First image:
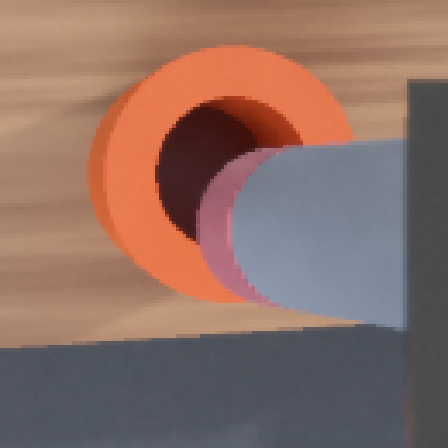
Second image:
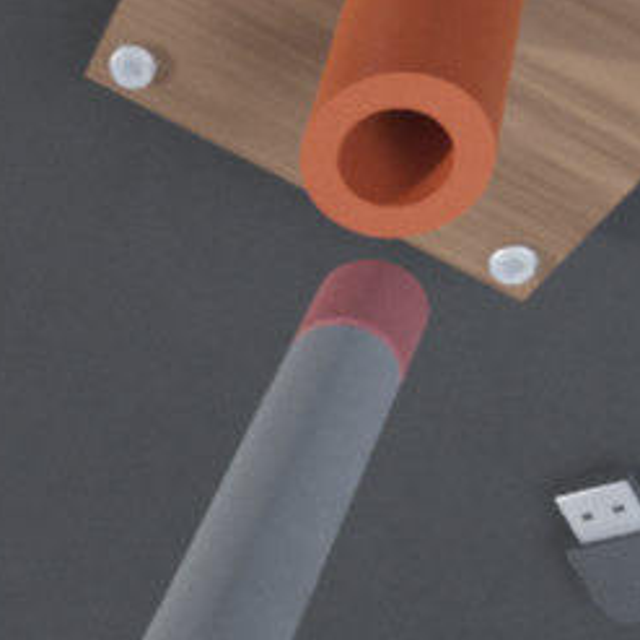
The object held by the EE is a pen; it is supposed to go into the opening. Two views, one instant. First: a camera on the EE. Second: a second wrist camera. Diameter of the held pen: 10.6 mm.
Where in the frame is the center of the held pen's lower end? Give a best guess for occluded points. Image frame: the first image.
[270, 226]
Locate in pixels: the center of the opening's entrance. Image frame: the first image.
[232, 174]
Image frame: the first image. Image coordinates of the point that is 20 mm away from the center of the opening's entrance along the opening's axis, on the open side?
[256, 175]
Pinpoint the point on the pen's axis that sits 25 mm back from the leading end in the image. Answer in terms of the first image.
[366, 230]
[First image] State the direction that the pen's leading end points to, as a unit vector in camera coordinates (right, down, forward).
[-0.27, 0.13, 0.95]
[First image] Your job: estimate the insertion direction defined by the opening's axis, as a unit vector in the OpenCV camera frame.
[-0.14, 0.12, 0.98]
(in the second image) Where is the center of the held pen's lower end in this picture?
[374, 301]
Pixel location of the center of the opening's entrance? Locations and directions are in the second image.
[395, 159]
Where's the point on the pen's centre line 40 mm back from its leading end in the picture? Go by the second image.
[246, 578]
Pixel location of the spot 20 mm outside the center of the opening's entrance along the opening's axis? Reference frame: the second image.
[367, 273]
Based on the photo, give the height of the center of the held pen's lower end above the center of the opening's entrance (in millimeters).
28.2 mm
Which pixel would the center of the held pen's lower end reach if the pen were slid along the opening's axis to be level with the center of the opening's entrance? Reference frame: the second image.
[414, 134]
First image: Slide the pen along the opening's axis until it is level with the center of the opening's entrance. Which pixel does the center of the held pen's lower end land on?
[234, 217]
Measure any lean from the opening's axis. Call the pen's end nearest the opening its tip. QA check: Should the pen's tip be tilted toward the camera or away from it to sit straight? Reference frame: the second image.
The tip should be tilted 3° toward the camera.
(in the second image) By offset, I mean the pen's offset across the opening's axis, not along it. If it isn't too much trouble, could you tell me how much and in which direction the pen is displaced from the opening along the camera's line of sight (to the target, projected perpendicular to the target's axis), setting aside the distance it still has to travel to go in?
3.1 mm toward the camera
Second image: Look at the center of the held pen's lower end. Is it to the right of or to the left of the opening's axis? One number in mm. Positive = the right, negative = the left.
+1.3
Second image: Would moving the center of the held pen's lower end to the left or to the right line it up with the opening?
Left
